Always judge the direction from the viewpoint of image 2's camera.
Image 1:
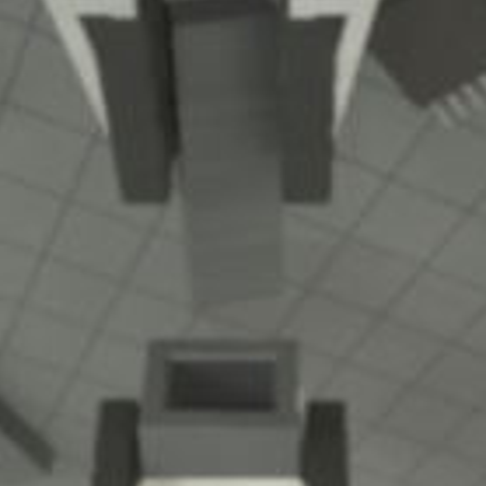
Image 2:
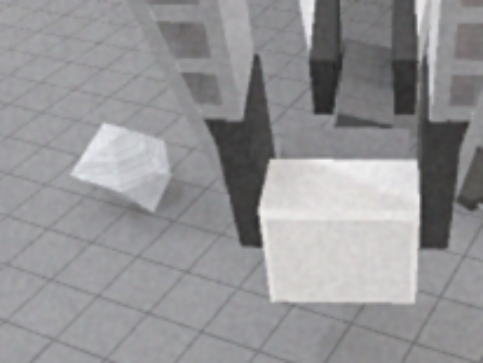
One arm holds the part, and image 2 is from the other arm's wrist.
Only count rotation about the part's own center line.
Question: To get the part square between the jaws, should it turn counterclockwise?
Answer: yes
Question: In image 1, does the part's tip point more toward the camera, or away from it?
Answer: away
